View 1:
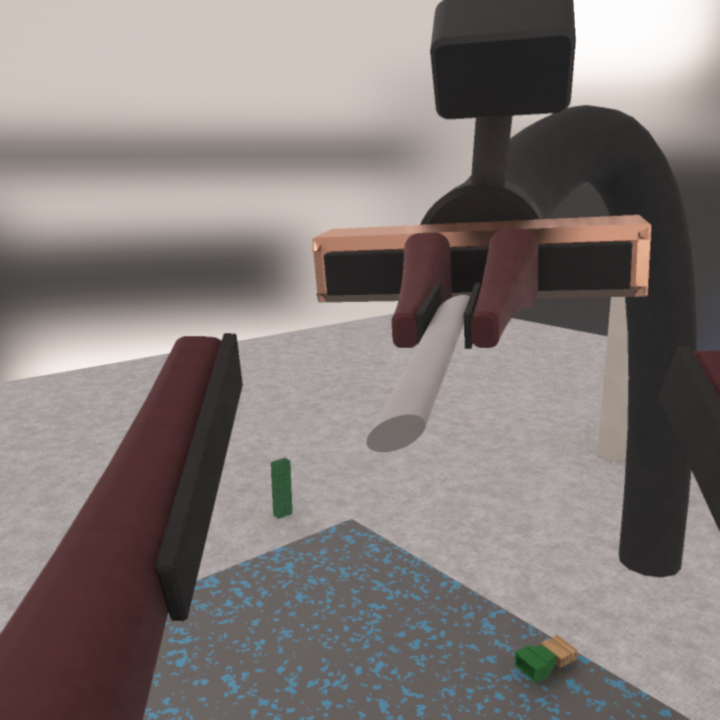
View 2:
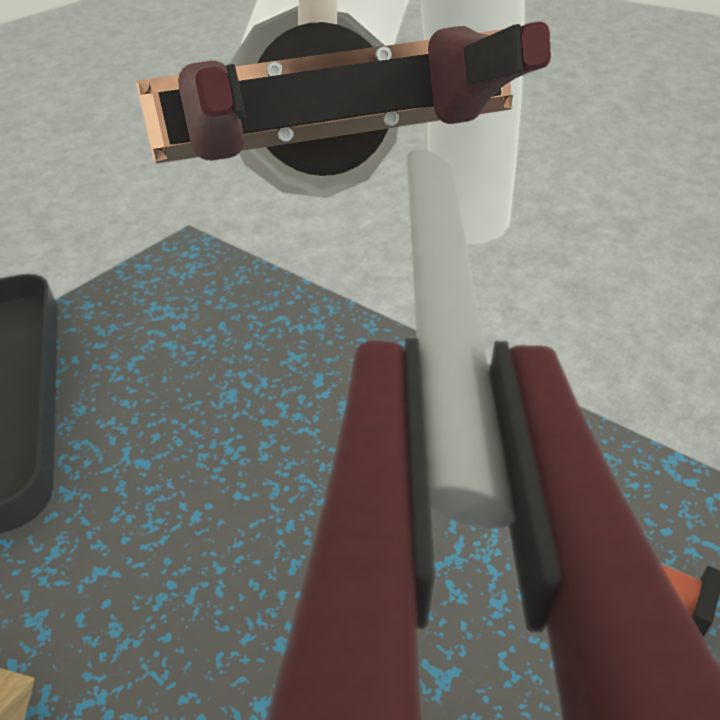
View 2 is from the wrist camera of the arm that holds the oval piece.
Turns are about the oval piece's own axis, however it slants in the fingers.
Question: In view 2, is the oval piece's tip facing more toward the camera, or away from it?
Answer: away
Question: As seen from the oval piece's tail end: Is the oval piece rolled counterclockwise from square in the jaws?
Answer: no
